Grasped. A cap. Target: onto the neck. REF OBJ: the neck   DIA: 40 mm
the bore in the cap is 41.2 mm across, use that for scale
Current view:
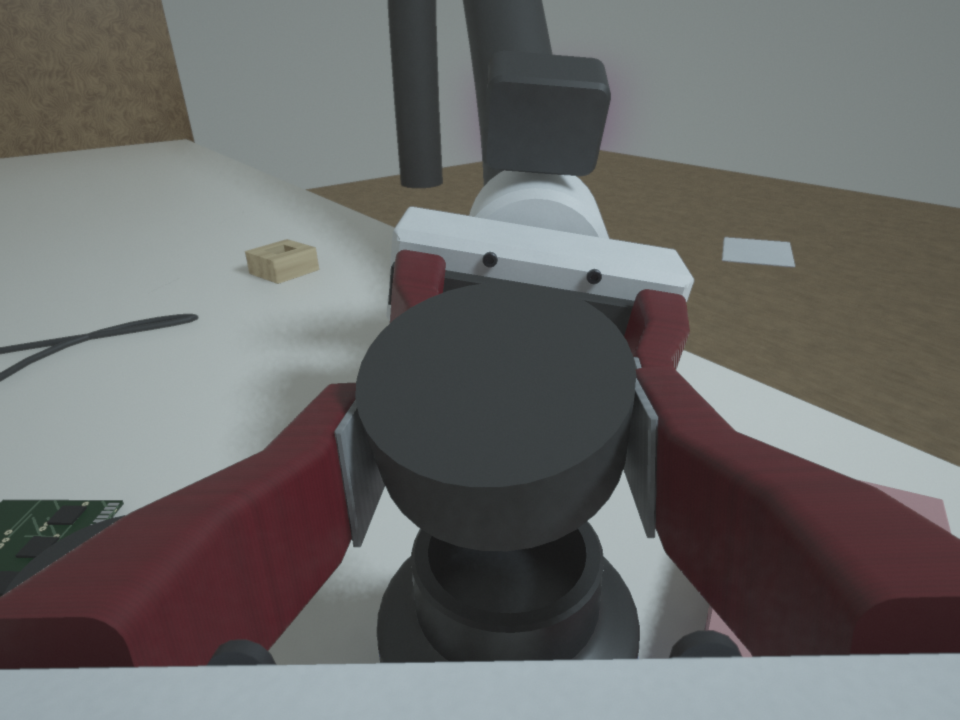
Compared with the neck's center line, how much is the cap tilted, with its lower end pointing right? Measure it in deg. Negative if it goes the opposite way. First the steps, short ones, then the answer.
Lower end at (501,438)
10 mm back along its center line: (497,403)
If it were straight, that would be at (500,392)
The difference has a component of 3.3 px left
At about 5.67 px/mm, that's 3.3 / 5.67 = 0.6 mm
Its back end leans asin(0.6 / 10) = 3° that way, so its lower end points right
Final answer: 3
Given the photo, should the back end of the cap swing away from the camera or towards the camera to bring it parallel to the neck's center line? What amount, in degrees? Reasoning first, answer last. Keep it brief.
If it were straight, the cap would be seen about 55° from end-on
It's seen about 38° from end-on
Its back end leans 55 - 38 = 17° towards the camera, so its lower end points away from the camera
Final answer: Away, 17°
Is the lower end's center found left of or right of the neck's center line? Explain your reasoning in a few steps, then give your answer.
Lower end at (501,438), neck at (506,547)
Gap along the axis ≈ 27.9 mm
Pushed straight on, it lands at (502,548)
Its miss has a component of 4.7 px left
Scale that way ≈ 4.81 px/mm
Offset = 4.7 / 4.81 = 1.0 mm
Final answer: Left
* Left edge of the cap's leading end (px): (380,442)
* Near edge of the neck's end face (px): (507,626)
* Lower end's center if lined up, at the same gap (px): (506,437)
